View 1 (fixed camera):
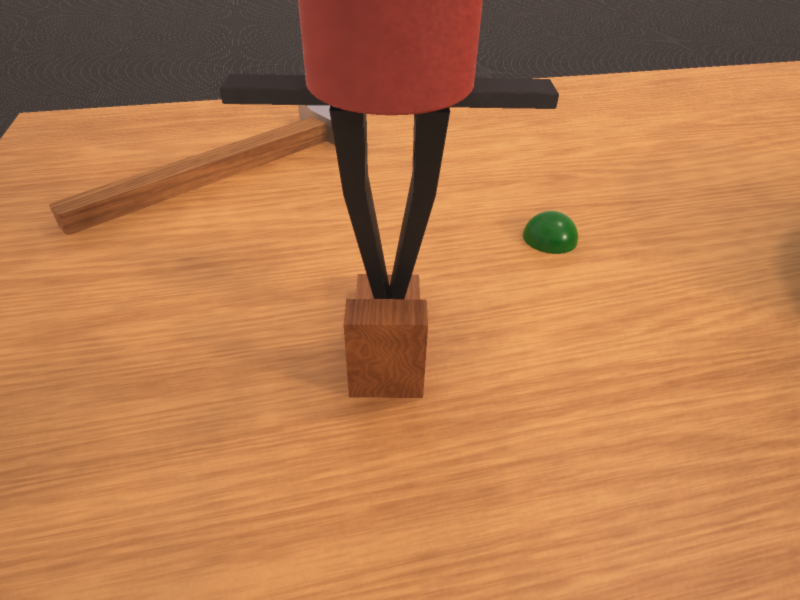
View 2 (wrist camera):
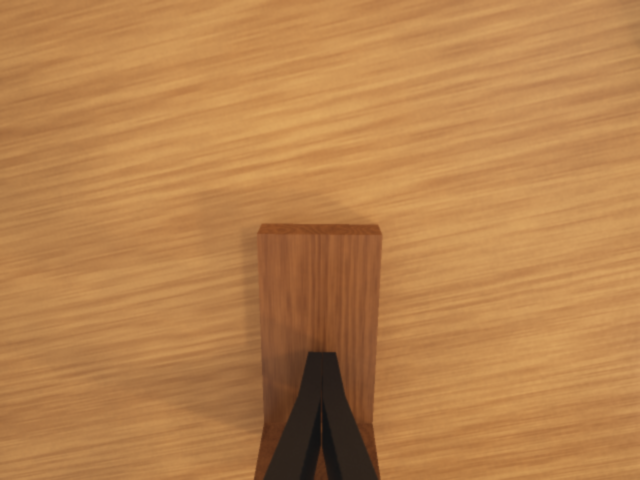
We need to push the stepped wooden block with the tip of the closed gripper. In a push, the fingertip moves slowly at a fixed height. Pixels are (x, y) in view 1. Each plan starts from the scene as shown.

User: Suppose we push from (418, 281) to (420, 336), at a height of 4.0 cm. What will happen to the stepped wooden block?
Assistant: It slides, and turns clockwise by about 20° (seen from above).

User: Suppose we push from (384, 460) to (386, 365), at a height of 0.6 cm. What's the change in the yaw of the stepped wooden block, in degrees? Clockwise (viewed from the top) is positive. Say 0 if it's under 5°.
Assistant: 0

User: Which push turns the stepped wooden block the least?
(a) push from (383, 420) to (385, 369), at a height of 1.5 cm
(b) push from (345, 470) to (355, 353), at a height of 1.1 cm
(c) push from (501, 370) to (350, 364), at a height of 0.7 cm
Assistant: (a)
